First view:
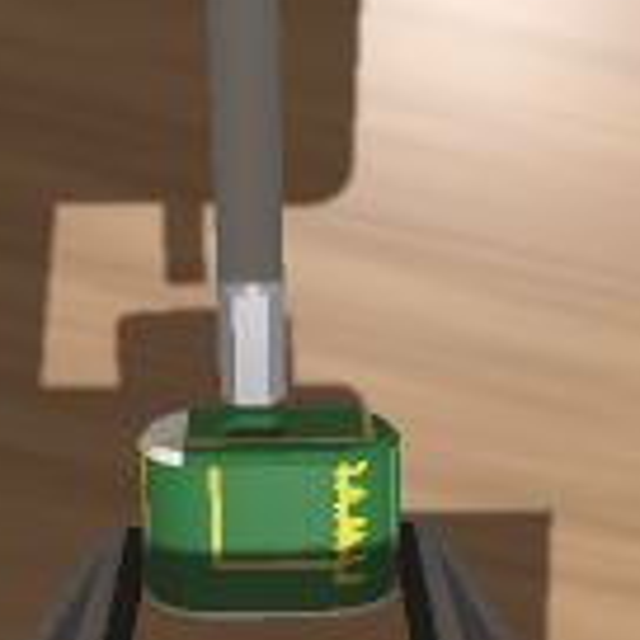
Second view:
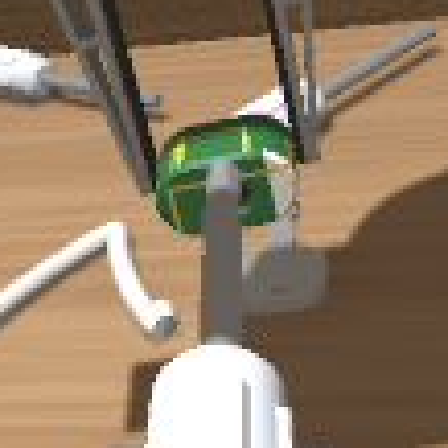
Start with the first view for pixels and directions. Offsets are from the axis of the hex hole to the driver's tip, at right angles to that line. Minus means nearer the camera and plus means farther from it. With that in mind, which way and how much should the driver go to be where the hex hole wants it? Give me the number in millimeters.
+8 mm
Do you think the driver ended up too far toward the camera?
Yes
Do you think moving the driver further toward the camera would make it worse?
Yes
